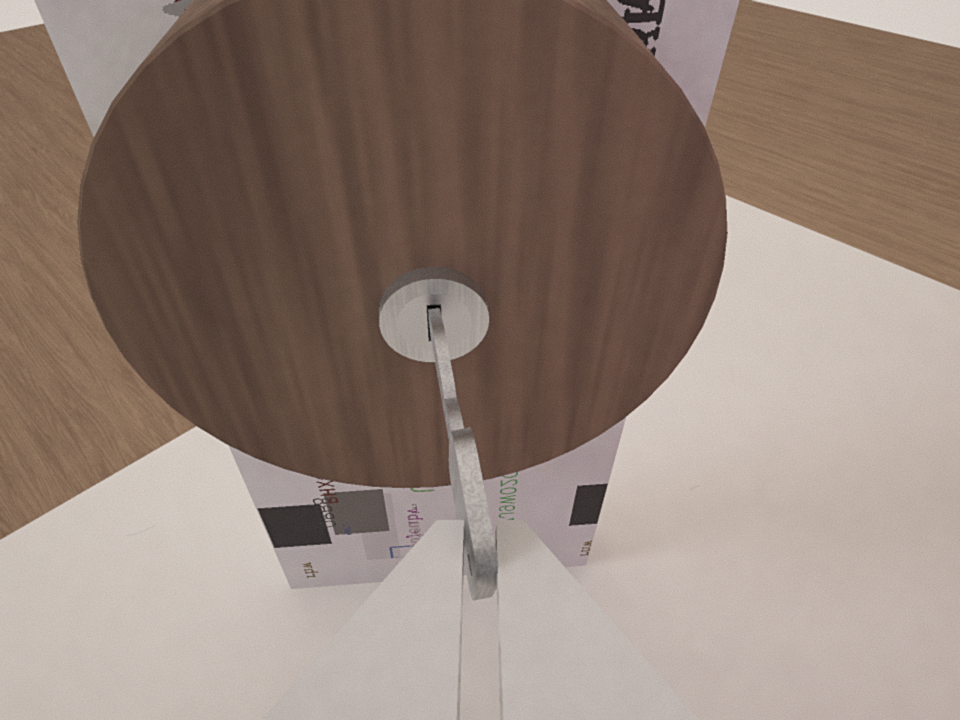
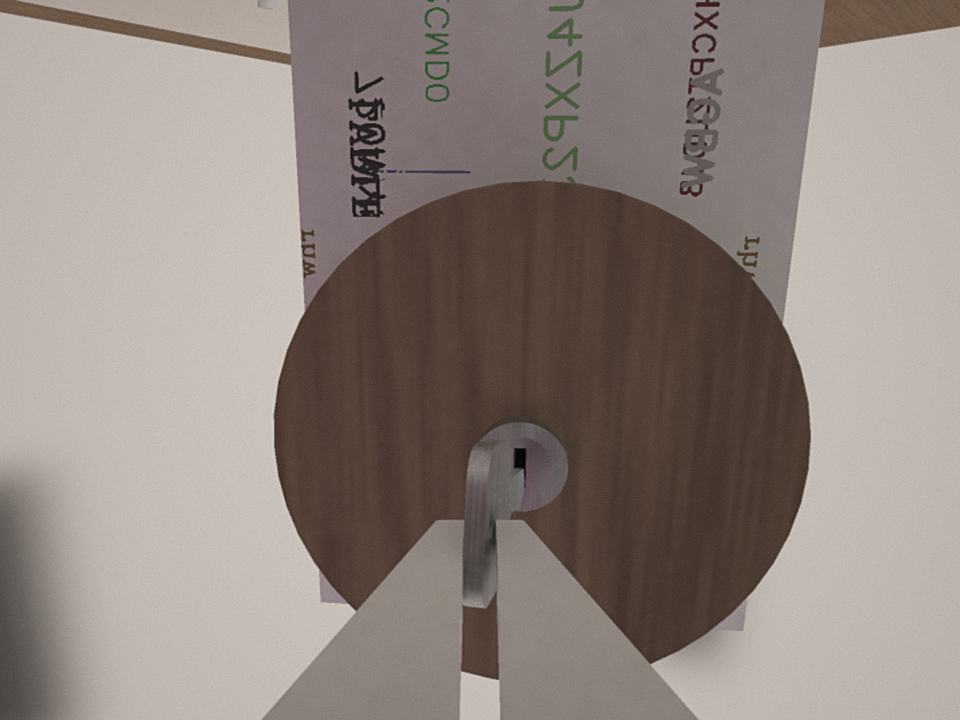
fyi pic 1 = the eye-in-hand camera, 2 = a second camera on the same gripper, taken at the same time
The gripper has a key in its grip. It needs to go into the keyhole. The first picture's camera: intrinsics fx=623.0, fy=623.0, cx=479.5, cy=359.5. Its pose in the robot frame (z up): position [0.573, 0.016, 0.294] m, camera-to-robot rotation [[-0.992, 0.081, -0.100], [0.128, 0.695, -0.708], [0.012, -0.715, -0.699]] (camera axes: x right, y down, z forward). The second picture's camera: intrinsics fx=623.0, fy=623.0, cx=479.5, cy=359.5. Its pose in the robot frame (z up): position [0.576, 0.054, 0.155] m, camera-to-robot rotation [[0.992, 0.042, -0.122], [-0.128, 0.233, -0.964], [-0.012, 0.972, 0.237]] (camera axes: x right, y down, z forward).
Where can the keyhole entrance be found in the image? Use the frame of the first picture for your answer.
(434, 323)
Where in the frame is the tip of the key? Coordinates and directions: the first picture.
(433, 312)
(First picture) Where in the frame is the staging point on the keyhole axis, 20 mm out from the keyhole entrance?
(439, 397)
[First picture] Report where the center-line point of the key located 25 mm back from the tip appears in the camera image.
(455, 432)
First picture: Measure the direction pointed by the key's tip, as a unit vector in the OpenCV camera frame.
[-0.19, -0.87, 0.45]
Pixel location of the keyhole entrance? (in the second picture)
(519, 467)
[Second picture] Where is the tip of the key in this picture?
(519, 487)
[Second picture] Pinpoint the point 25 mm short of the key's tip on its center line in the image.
(502, 503)
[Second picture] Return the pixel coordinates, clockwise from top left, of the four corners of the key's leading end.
(514, 480), (524, 481), (523, 493), (514, 492)
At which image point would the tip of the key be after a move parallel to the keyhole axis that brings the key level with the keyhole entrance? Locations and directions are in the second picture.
(519, 484)
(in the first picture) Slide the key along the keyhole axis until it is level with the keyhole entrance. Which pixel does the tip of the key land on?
(433, 307)
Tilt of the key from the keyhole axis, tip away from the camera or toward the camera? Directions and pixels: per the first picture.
toward
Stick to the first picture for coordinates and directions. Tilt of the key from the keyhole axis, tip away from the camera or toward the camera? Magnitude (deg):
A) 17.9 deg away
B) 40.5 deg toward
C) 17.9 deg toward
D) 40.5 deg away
C
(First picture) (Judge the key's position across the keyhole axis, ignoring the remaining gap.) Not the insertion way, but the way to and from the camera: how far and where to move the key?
4.0 mm farther from the camera
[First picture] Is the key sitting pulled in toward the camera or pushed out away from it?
Pulled in toward the camera, 4.0 mm.
